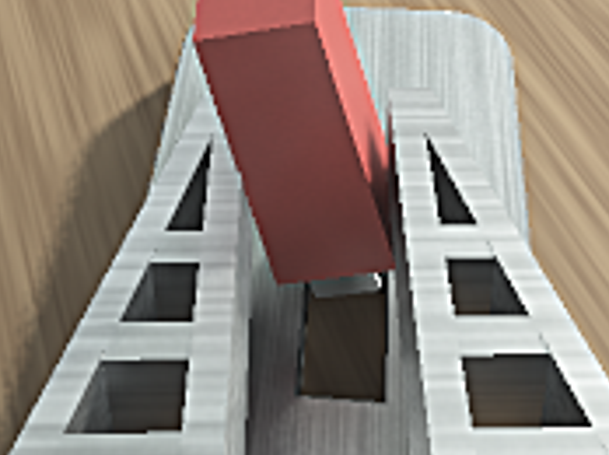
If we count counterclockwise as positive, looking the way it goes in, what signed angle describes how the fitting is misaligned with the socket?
6°
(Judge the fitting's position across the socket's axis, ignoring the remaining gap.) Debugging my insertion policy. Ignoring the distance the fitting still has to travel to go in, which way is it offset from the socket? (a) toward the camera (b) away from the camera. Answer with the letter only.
b
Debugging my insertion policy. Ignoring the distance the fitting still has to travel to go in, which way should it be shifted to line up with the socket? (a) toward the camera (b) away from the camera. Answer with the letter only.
a
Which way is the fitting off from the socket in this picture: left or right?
right
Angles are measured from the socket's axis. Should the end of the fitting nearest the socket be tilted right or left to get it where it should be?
left
